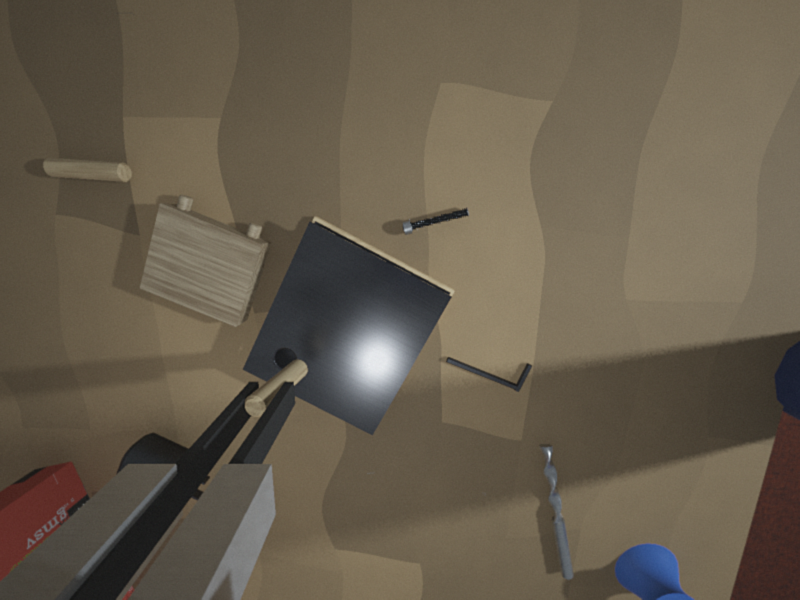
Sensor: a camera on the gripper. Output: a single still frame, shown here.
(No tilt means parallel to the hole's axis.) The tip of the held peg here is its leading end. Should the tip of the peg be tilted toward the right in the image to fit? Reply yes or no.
no
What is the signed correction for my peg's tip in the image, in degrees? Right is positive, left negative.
-7°
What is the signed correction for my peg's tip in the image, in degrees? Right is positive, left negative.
-7°
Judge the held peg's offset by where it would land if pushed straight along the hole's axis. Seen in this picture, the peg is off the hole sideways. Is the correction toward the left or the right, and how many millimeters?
Toward the left, 12 mm
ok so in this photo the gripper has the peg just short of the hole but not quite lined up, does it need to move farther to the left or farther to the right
farther to the left
